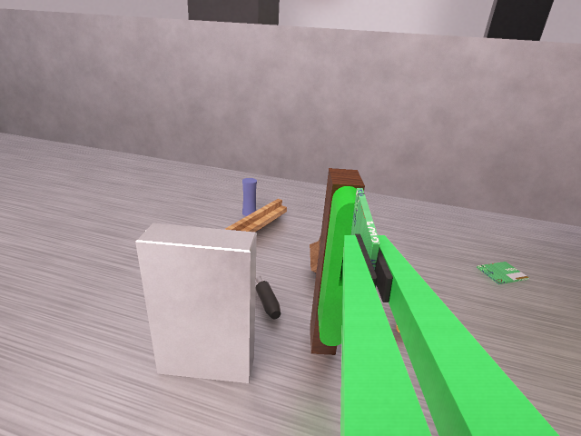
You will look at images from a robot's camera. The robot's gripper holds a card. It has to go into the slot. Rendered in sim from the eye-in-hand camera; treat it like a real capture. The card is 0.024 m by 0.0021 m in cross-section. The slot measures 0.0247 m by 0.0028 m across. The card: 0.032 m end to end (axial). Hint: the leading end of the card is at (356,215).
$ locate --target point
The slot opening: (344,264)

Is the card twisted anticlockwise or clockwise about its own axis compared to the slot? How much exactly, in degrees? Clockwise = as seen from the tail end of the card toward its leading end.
4° anticlockwise

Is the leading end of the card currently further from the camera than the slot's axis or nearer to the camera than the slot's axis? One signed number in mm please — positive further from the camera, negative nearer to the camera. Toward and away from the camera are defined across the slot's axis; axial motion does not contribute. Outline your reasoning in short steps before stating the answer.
Leading end at (356,215), slot at (344,264)
Gap along the axis ≈ 10.7 mm
Pushed straight in, it lands at (351,203)
Its miss has a component of 56.9 px nearer to the camera
Scale that way ≈ 2.02 px/mm
Offset = 56.9 / 2.02 = 28.2 mm
Answer: -28.2

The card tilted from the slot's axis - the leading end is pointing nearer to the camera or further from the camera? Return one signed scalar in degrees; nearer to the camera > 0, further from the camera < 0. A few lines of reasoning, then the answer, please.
Leading end at (356,215)
10 mm back along its center line: (359,231)
If it were straight, that would be at (360,228)
The difference has a component of 2.9 px further from the camera
At about 2.44 px/mm, that's 2.9 / 2.44 = 1.2 mm
Its tail end leans asin(1.2 / 10) = 7° that way, so its leading end points nearer to the camera
Answer: +7

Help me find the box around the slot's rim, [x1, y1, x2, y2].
[338, 240, 352, 286]

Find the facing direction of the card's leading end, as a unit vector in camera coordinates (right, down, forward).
[0.02, -0.56, 0.83]
